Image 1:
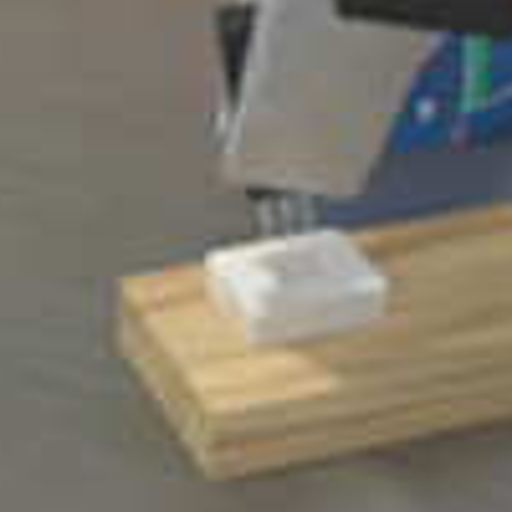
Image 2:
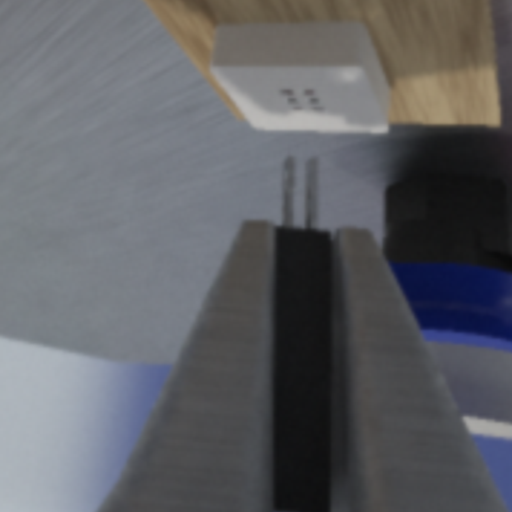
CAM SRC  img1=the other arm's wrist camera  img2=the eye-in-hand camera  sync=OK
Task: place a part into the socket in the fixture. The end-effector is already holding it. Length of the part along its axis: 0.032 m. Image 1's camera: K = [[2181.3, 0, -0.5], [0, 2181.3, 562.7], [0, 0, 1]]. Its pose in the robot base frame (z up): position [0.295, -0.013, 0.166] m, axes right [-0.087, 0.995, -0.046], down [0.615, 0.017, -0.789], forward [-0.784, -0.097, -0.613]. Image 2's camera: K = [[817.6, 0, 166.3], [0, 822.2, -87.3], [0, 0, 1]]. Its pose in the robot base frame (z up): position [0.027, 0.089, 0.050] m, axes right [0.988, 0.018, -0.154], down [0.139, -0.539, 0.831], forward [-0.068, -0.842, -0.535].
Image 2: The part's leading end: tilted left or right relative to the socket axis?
left
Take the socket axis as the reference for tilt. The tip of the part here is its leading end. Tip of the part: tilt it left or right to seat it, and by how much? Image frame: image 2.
Right by 3°
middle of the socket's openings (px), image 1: [296, 271]
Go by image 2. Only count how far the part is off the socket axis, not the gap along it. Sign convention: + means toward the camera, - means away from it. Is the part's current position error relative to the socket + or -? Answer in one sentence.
The error is -.
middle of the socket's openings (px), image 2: [302, 101]
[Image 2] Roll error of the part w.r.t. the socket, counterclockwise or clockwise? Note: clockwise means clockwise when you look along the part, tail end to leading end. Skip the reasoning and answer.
clockwise
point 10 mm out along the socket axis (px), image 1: [299, 204]
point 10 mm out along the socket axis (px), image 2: [296, 189]
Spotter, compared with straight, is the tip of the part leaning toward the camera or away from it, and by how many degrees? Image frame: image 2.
Toward the camera, 11°
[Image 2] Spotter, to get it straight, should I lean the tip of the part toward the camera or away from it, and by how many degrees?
Away from the camera, 11°
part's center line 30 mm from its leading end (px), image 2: [293, 476]
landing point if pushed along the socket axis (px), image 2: [304, 105]
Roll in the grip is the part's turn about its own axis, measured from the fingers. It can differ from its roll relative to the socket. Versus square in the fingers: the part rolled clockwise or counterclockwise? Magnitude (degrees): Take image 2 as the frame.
0 degrees
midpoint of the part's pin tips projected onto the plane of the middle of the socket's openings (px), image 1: [287, 272]
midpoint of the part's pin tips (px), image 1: [289, 230]
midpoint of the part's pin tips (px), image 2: [300, 159]
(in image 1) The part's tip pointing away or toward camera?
away
